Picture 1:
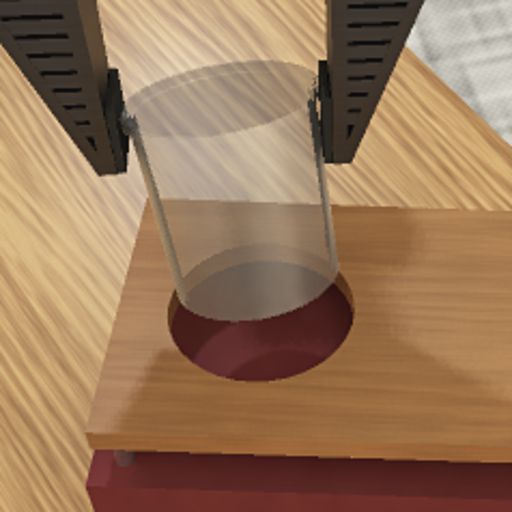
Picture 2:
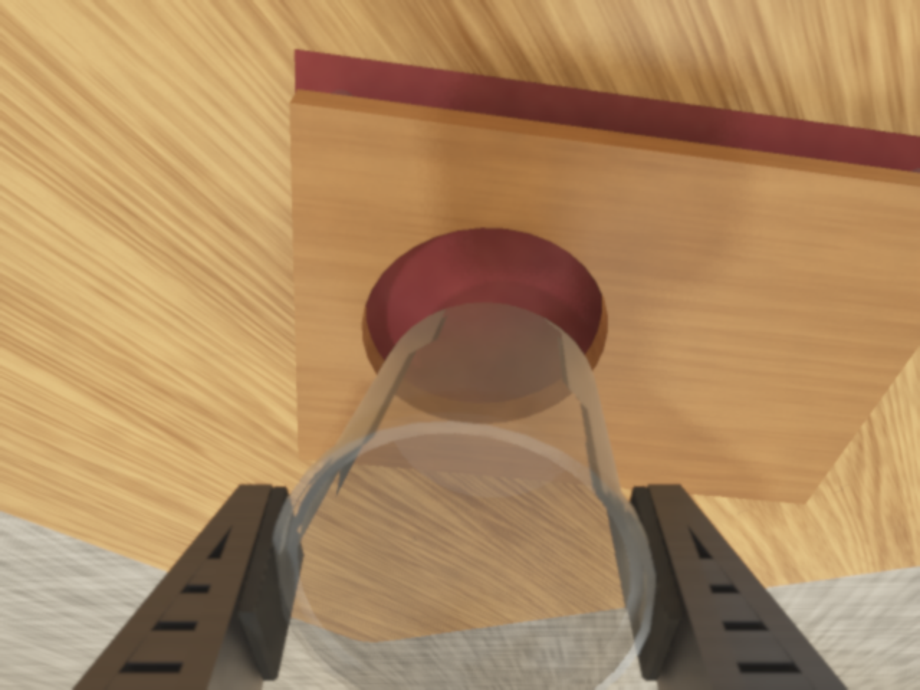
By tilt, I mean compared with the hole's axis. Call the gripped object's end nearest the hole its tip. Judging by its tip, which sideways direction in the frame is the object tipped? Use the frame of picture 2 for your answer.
Right

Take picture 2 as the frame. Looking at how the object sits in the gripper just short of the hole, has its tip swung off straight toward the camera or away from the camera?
Its tip has swung 16° away from the camera.

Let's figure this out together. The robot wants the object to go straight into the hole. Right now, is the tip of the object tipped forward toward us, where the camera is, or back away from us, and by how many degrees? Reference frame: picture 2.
Back away from us, 16 degrees.

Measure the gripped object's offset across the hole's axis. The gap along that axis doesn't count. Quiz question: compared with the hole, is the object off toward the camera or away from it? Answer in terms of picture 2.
Away from it
